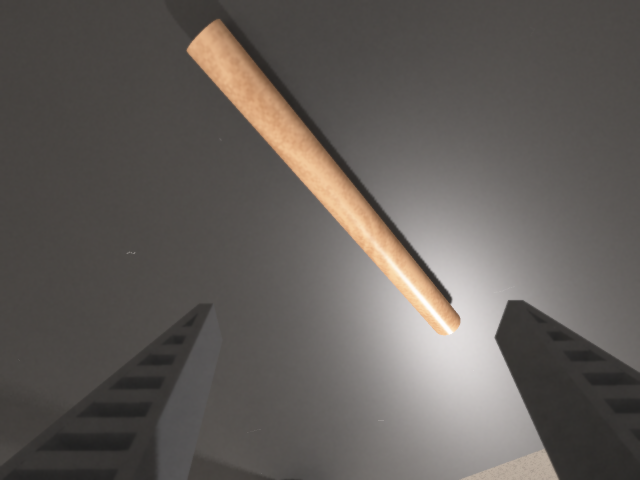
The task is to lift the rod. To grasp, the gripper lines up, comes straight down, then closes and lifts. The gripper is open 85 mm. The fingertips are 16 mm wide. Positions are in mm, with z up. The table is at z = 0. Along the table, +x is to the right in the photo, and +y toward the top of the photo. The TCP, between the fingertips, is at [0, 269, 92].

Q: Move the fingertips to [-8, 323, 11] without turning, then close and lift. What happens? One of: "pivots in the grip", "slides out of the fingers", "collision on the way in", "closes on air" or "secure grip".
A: collision on the way in

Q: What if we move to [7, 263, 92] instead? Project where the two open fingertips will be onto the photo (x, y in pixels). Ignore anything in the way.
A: [245, 336] and [519, 333]

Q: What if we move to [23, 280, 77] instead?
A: [296, 264] and [563, 260]
